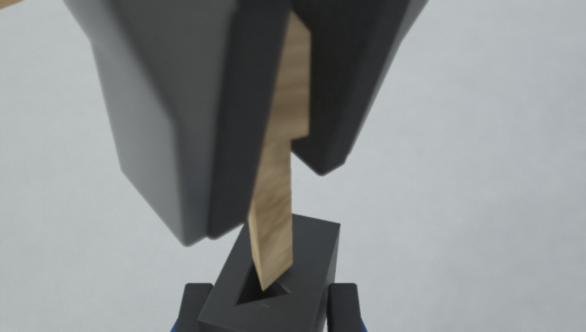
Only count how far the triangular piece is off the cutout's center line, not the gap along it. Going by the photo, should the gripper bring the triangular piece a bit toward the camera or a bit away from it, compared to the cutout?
A bit toward the camera, 3 mm.

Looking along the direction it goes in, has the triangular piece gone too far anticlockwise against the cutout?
Yes

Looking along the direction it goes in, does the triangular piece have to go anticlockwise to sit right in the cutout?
No

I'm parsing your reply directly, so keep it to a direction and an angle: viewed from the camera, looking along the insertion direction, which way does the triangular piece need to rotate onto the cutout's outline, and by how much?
clockwise 33°

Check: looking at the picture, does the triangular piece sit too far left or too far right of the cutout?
Too far right

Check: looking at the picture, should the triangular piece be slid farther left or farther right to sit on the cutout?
Farther left

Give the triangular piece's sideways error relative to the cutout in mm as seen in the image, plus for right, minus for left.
+3 mm
